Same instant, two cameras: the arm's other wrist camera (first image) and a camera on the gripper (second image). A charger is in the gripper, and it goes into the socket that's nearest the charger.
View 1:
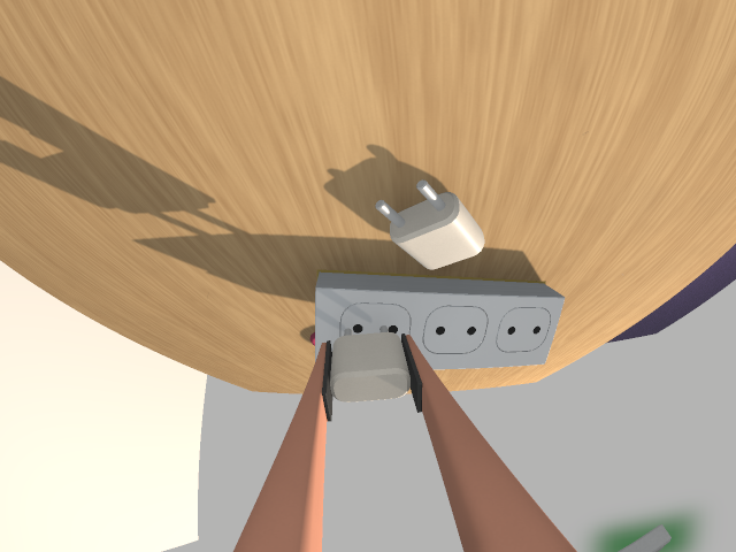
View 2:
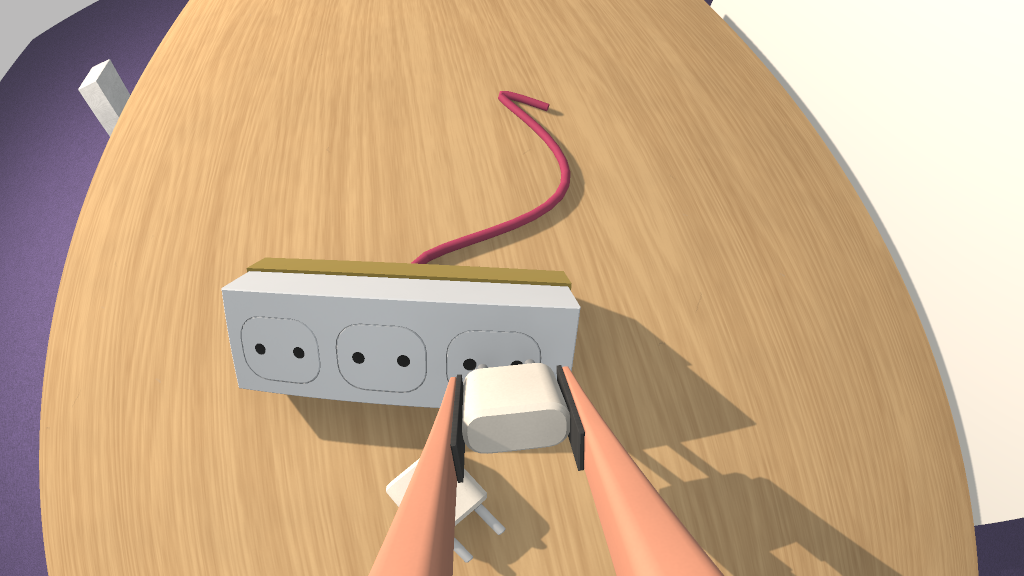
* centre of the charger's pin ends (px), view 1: [365, 329]
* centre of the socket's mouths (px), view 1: [375, 329]
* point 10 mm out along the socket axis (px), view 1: [377, 338]
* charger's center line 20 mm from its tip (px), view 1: [367, 350]
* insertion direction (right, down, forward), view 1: [-0.06, -0.31, 0.95]
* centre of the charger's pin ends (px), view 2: [506, 365]
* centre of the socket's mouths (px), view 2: [493, 365]
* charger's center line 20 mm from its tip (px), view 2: [510, 389]
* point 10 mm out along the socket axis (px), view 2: [494, 377]
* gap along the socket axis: 0.5 mm
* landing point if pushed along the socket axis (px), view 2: [506, 365]
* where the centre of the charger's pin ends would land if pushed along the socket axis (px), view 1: [365, 329]
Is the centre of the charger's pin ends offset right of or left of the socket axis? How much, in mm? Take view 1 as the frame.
5.1 mm left
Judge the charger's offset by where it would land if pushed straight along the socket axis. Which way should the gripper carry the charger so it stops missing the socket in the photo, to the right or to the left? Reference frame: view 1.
It should carry it to the right.
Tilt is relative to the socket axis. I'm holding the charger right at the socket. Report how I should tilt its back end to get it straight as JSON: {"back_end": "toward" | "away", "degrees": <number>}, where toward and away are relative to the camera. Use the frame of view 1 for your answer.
{"back_end": "toward", "degrees": 3}
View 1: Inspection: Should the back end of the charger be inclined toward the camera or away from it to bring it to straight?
The back end should be inclined 3° toward the camera.
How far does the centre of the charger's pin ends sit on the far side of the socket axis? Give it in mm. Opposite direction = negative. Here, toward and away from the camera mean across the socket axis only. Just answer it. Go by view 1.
-0.8
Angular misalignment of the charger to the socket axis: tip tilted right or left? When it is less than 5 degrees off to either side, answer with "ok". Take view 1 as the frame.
ok
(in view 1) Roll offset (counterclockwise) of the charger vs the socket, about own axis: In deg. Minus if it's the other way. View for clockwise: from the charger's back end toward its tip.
8
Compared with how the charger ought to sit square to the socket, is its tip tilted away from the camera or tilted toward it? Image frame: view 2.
Away from the camera
